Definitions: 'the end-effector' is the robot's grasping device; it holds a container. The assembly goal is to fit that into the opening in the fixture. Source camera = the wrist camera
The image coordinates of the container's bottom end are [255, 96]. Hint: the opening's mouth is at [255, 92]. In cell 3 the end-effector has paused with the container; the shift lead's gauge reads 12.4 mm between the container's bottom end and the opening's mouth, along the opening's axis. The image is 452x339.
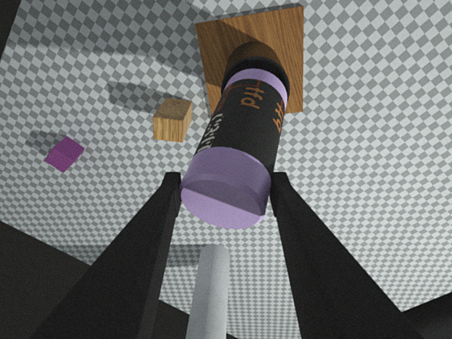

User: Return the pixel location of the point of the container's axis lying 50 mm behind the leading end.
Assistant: [240, 143]
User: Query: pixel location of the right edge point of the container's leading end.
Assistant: [284, 96]
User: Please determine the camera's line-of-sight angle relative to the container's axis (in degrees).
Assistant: 35°
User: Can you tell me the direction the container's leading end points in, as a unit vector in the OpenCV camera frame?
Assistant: [0.25, -0.73, 0.63]
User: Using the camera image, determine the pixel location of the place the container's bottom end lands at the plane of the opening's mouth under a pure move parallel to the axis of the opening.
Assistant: [255, 91]
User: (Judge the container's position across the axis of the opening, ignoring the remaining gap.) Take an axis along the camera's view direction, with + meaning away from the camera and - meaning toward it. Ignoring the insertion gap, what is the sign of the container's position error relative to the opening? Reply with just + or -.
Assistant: -
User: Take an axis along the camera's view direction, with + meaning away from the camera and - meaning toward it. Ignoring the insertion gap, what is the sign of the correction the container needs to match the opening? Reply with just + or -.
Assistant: +
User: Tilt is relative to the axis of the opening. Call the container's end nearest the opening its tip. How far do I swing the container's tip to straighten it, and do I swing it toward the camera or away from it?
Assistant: 14°, away from the camera
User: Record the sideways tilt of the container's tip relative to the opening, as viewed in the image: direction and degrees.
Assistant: Right, 14°
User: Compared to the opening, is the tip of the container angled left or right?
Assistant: Right.
